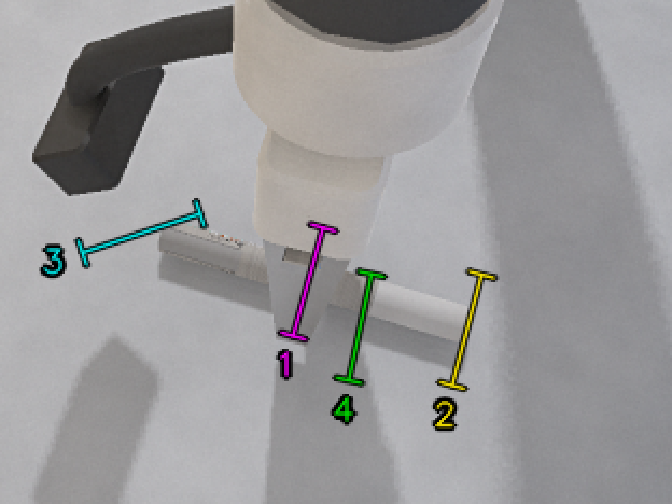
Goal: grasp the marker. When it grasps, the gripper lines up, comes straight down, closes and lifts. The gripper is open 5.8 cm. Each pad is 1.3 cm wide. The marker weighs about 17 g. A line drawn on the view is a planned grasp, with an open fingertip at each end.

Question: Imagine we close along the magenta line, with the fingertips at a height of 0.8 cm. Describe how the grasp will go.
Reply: It's held firmly, and lifts cleanly.
